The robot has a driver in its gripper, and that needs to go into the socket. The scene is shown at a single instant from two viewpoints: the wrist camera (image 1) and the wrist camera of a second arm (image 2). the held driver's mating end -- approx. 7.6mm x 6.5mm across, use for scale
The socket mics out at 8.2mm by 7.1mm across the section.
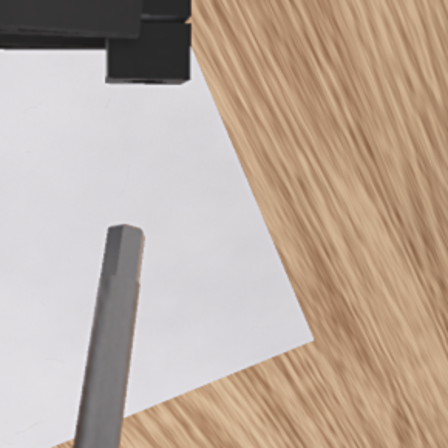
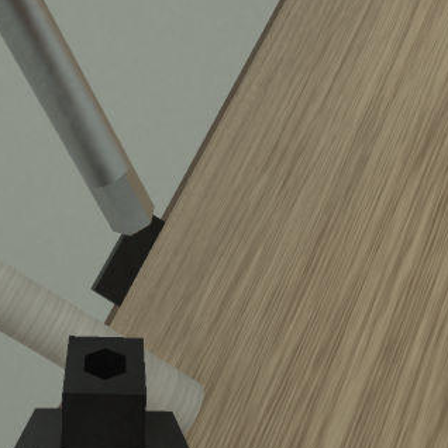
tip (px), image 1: (127, 230)
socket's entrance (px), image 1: (145, 82)
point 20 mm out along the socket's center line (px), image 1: (144, 191)
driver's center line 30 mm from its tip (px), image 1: (102, 399)
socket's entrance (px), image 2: (105, 363)
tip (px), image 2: (135, 221)
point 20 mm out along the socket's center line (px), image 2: (108, 256)
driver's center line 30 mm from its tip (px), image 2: (46, 61)
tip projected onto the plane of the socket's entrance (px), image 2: (129, 375)
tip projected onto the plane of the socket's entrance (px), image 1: (129, 83)
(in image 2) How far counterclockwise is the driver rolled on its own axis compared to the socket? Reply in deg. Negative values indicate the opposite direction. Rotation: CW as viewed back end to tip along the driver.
-16
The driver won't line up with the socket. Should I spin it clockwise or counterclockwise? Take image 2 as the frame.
Spin it 16° counterclockwise.
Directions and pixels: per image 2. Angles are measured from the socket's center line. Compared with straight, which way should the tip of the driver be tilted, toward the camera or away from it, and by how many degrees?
Toward the camera, 10°
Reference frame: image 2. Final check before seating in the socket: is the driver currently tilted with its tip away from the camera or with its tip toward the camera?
It is tilted with its tip 10° away from the camera.
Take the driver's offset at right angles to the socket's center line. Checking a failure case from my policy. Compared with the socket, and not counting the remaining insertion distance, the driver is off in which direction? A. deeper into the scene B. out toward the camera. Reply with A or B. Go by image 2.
B
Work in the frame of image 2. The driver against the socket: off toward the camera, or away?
toward the camera
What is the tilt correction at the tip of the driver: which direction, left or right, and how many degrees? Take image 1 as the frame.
Left, 6°
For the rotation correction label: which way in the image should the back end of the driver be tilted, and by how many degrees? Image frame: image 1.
Right, 6°
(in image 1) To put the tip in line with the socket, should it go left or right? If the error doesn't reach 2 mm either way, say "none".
right
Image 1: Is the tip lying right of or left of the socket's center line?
left
